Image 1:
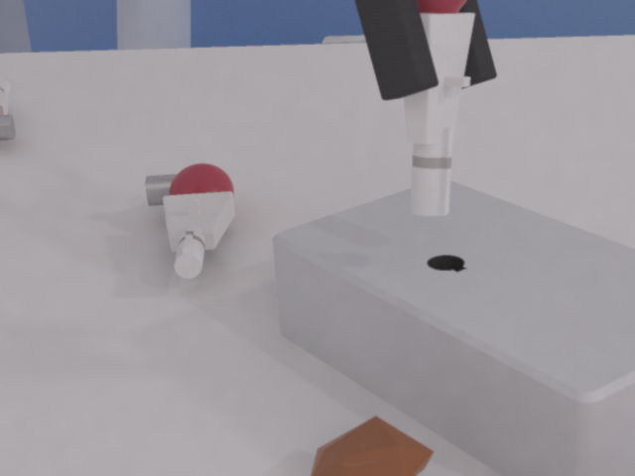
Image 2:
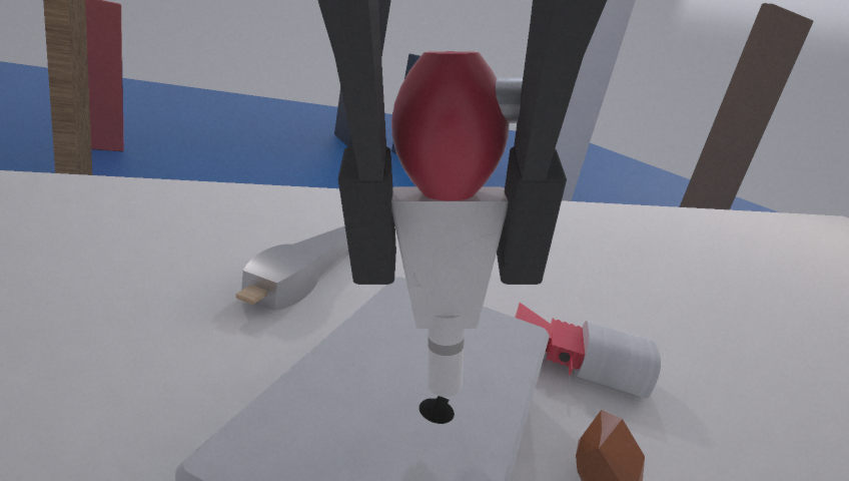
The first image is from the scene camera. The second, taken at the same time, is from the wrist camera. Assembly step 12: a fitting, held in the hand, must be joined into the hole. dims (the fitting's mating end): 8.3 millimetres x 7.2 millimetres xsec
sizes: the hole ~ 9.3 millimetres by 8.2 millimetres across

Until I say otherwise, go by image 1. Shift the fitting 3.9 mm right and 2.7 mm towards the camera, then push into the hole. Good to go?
Not yet. Swing the fitting's top 4° left and 11° towards the camera, pivoting on its tip. Turn it 21° clockwise, as seen from its top. Then make that move, and push it straight in.
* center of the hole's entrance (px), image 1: (445, 262)
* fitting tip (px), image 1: (426, 212)
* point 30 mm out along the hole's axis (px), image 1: (443, 130)
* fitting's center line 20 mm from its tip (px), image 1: (431, 119)
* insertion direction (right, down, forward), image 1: [0.06, 0.92, 0.40]
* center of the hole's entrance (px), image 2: (436, 410)
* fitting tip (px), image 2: (445, 385)
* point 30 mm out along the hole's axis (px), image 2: (466, 294)
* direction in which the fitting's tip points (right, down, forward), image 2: [0.00, 0.92, 0.39]
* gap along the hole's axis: 10.6 mm
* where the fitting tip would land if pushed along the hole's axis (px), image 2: (434, 425)
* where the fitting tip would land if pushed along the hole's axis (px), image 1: (427, 257)

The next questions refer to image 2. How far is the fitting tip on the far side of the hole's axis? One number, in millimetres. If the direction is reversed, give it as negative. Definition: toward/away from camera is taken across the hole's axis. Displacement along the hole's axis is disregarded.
-4.7
